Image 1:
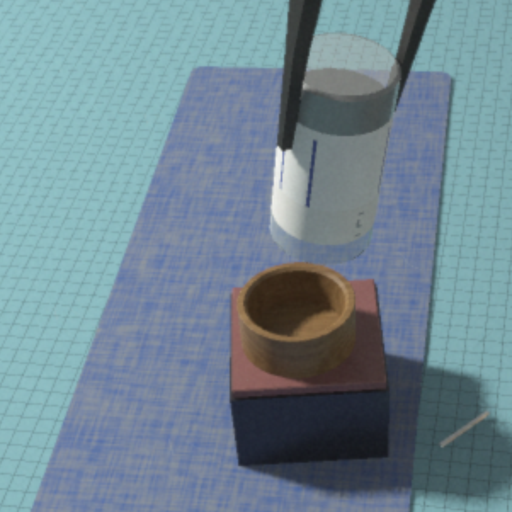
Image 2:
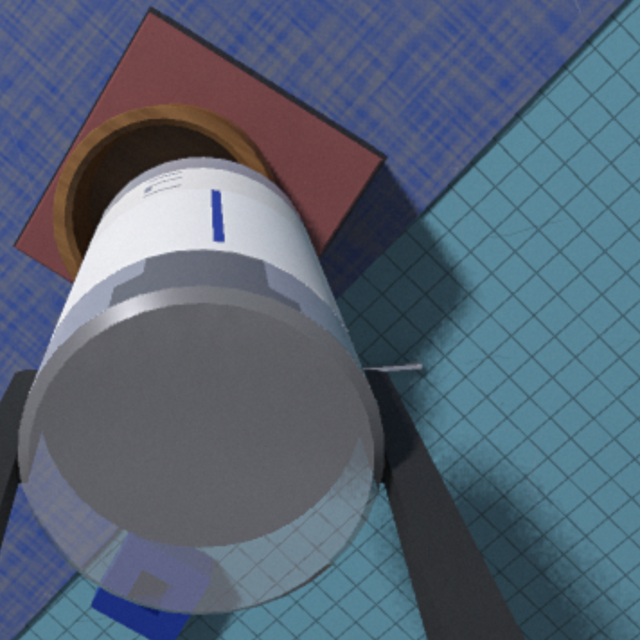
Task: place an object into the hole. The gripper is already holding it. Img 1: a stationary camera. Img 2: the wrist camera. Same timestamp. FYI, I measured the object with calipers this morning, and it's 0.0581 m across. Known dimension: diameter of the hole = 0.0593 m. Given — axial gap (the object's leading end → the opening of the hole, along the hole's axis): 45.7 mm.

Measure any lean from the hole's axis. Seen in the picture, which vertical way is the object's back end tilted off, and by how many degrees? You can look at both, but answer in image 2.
Down, 6°
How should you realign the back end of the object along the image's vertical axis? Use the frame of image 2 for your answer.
Tilt it up
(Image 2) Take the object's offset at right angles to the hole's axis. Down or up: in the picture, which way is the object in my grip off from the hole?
down
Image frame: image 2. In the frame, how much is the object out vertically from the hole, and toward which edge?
5.0 mm, toward the bottom edge
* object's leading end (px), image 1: (320,232)
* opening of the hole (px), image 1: (296,300)
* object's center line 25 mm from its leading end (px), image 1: (325,197)
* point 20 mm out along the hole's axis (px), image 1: (294,274)
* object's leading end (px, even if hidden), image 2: (201,264)
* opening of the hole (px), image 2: (163,220)
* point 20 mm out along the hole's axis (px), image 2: (154,230)
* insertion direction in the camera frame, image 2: [0.09, -0.20, 0.98]
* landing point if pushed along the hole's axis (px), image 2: (214,237)
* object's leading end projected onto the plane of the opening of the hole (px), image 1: (322,293)
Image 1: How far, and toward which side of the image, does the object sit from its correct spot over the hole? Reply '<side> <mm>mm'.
right 16.3mm
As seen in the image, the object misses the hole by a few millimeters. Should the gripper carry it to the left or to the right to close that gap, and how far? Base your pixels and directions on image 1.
To the left, 16.3 mm
